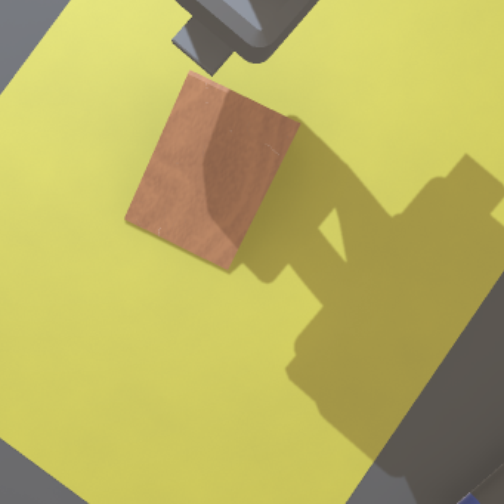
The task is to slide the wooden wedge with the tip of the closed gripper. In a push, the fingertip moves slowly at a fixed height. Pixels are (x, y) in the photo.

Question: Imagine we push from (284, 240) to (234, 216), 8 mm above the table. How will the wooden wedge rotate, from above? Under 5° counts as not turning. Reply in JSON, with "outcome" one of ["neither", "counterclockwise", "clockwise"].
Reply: {"outcome": "clockwise"}
